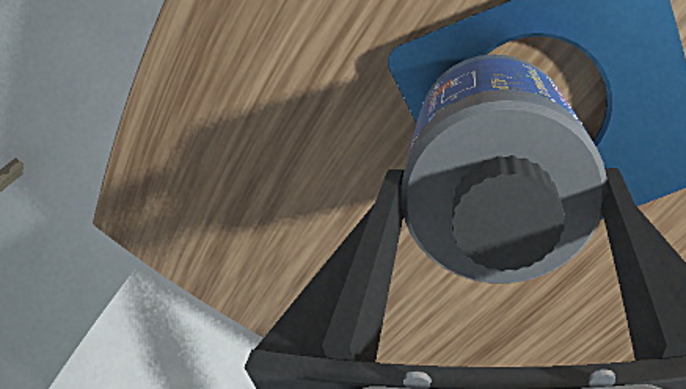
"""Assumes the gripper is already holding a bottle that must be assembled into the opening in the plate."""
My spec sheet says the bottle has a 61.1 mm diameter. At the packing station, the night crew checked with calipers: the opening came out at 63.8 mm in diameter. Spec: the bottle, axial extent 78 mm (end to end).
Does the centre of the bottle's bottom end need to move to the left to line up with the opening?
no

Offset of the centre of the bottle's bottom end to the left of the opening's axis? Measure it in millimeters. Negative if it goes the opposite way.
18

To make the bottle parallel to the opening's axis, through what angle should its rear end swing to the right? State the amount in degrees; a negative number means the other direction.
-2

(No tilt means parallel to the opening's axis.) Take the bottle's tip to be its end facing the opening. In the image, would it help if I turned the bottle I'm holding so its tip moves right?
Yes

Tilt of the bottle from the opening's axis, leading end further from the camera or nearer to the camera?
further
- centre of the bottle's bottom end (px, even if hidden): x=493, y=126
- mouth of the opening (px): x=535, y=109
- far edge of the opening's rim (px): x=544, y=172
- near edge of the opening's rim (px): x=525, y=38
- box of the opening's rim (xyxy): [461, 37, 607, 173]
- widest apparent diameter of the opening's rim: 147 px
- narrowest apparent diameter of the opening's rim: 135 px
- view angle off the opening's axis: 24 deg
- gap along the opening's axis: 12 mm
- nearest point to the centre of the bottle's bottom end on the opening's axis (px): x=538, y=121
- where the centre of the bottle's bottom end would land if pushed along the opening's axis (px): x=493, y=115
